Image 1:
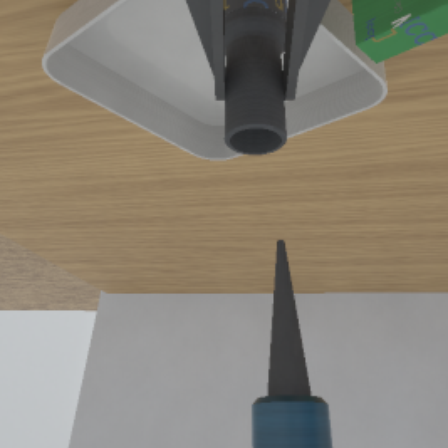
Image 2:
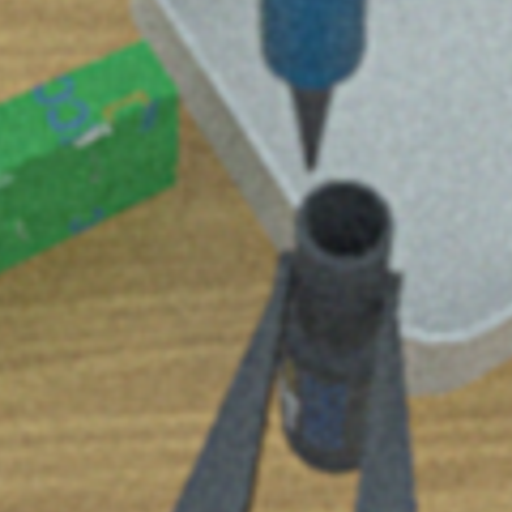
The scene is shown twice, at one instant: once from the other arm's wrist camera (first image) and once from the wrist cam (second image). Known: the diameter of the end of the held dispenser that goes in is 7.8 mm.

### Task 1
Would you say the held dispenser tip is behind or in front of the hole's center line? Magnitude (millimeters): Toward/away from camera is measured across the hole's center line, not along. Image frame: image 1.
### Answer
in front, 8.5 mm
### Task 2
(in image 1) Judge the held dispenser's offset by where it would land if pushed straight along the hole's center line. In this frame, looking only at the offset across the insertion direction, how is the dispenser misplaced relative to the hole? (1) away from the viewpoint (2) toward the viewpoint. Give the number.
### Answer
2
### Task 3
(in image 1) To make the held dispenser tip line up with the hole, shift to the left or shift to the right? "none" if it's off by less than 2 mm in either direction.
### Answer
left
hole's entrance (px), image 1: (255, 141)
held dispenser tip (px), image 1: (280, 241)
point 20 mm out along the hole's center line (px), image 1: (257, 218)
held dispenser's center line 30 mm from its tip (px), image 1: (290, 415)
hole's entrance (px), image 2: (344, 220)
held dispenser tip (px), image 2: (310, 167)
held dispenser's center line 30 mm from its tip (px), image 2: (312, 38)
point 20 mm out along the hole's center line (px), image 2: (348, 151)
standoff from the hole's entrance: 28.2 mm
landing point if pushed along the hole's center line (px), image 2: (308, 266)
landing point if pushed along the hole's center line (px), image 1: (274, 123)
